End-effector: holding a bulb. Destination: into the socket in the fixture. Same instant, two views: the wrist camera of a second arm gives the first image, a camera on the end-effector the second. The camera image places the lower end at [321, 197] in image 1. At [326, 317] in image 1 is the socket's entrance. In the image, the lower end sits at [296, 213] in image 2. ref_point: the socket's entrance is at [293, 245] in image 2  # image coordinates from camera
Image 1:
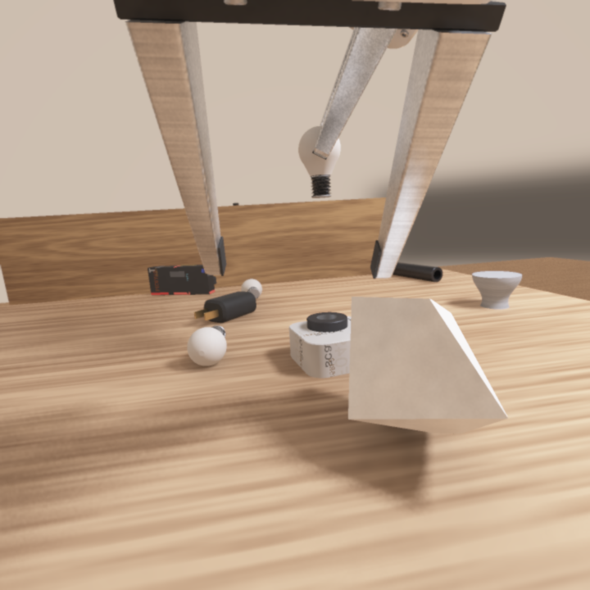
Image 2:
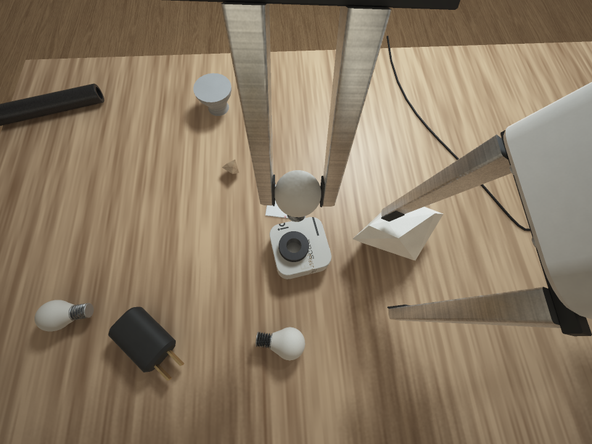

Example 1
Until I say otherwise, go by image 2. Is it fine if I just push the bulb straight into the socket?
Yes. It's lined up and straight, so slide it straight in.
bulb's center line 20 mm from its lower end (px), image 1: [319, 161]
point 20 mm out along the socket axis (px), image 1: [325, 285]
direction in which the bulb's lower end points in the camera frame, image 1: [0.06, 0.98, 0.20]
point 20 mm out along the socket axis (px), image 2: [294, 238]
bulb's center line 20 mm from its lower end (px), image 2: [297, 199]
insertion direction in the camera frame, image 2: [-0.02, 0.35, 0.94]
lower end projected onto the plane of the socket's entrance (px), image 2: [293, 245]
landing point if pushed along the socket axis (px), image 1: [326, 317]
